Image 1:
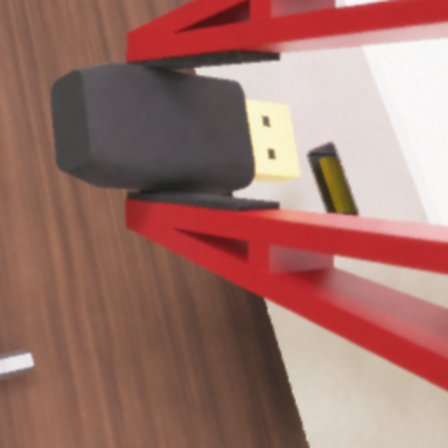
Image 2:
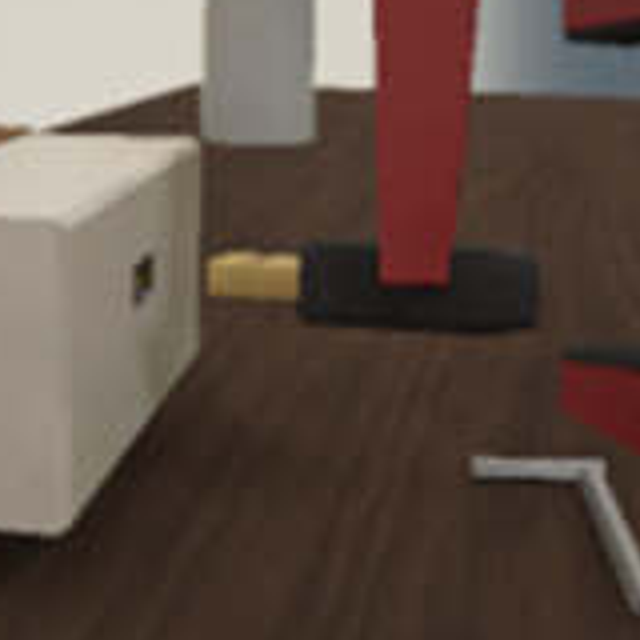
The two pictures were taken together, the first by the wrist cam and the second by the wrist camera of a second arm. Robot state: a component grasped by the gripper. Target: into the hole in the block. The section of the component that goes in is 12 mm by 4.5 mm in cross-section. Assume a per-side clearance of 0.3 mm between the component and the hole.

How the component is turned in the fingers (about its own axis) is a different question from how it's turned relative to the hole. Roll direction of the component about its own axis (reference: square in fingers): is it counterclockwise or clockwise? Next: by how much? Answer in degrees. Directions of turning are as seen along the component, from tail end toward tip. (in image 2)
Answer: Counterclockwise, 16.5°
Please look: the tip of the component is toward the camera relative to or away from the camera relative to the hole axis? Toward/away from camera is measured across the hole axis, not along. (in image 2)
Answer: Toward
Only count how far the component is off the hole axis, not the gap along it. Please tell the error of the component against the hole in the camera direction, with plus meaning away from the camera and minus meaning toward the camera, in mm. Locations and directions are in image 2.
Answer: -6.5 mm
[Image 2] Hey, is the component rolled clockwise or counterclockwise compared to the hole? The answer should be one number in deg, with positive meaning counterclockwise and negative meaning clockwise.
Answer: -5.9
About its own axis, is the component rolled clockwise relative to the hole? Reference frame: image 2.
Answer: Yes
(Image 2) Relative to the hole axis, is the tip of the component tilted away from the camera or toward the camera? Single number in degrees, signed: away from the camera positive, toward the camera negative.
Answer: 5.0
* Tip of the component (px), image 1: (284, 144)
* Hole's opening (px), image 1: (332, 183)
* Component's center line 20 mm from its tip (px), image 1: (186, 133)
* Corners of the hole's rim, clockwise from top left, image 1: (307, 153), (332, 142), (358, 215), (332, 224)
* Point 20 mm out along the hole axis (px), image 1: (244, 186)
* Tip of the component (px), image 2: (218, 274)
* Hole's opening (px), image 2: (143, 279)
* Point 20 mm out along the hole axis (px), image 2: (289, 286)
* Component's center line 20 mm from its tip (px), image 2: (371, 283)
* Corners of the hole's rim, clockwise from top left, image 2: (132, 269), (152, 252), (152, 288), (132, 307)
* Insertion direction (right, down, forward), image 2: [-0.98, -0.04, 0.17]
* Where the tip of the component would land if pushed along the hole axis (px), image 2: (133, 270)
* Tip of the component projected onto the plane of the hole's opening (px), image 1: (332, 144)
